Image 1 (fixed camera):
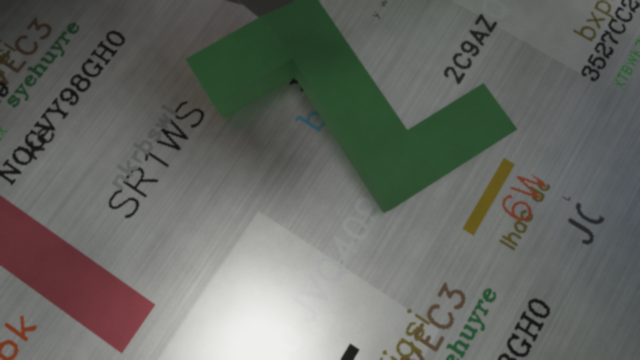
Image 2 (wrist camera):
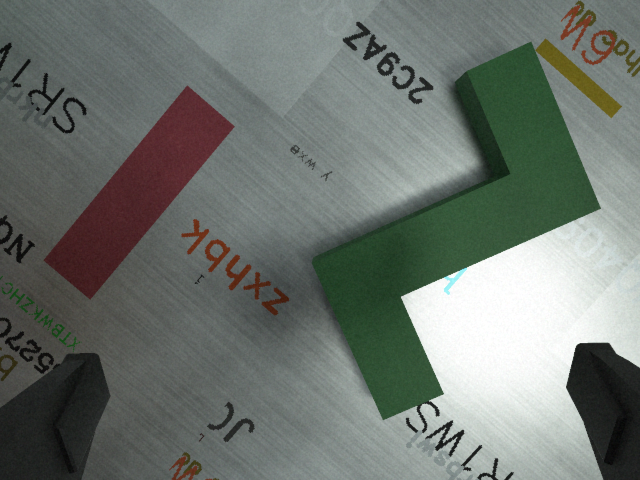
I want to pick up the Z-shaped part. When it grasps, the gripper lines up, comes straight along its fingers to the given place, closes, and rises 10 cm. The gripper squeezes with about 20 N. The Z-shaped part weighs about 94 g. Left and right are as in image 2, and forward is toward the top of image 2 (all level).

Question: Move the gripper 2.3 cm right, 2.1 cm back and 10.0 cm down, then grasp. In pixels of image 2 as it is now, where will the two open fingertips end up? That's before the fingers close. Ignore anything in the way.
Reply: (259, 348) and (522, 343)

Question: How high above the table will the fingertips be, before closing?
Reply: 1.2 cm

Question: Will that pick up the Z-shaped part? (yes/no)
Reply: yes

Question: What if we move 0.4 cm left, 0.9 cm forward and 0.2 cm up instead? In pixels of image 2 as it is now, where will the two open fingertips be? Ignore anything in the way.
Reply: (84, 337) and (557, 327)

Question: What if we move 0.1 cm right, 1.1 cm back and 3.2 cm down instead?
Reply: (154, 378) and (526, 370)
